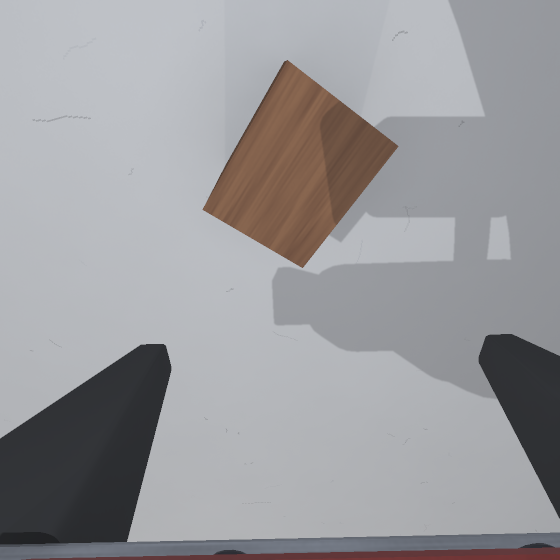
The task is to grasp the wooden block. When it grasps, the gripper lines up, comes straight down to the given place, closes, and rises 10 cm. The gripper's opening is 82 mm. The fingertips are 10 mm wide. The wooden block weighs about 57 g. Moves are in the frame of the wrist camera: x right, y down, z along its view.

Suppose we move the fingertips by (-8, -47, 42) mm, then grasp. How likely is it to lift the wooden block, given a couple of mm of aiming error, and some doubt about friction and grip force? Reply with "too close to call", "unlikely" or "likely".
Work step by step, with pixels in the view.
Open fingertips: (181, 208) and (396, 201)
Their height above the table: 28 mm
Way in: clear.
The fingers overlap it by 27 mm from their tips.
Width at the pads: 44 mm
Once gripped, the pads press on it about 15° from head-on.
Weight: about 57 g
Center of mass: (292, 158), 17 mm horizontally from the middle of where it's gripped
The pads can hold that.
Answer: likely

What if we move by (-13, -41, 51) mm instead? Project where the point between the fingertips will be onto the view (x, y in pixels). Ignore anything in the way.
(275, 225)

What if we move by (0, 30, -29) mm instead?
(345, 545)

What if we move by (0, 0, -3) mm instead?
(326, 354)

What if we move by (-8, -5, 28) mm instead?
(290, 321)

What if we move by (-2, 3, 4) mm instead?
(315, 360)

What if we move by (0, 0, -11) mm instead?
(330, 361)

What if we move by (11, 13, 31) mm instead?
(345, 372)
